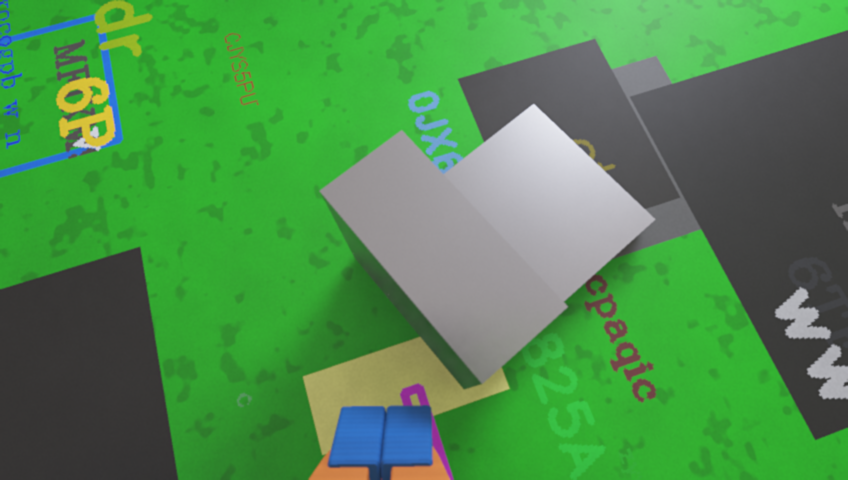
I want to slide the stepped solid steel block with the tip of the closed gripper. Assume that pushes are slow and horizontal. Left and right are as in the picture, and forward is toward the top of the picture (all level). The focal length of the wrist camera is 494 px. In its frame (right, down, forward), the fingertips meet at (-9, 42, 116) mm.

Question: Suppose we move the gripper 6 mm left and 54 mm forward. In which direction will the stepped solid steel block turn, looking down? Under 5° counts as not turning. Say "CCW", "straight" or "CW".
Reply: CW

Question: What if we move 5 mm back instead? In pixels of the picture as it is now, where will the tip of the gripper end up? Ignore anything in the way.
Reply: (386, 441)
